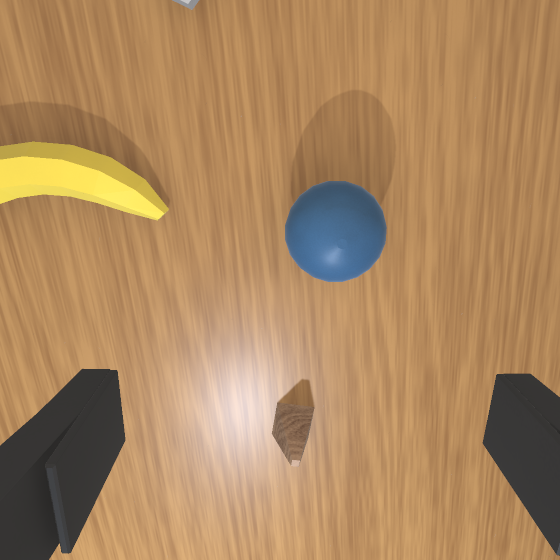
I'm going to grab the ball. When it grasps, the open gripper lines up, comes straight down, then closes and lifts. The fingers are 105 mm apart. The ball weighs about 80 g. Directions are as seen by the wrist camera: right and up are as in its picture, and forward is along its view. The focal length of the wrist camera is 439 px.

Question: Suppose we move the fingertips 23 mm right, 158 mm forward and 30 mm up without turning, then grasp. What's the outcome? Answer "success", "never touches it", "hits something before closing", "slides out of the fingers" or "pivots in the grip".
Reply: slides out of the fingers

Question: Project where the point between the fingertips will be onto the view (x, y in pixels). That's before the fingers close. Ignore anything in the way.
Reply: (327, 290)

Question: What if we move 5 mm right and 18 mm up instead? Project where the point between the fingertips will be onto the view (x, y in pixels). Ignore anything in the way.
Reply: (323, 343)

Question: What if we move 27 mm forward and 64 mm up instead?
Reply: (301, 199)
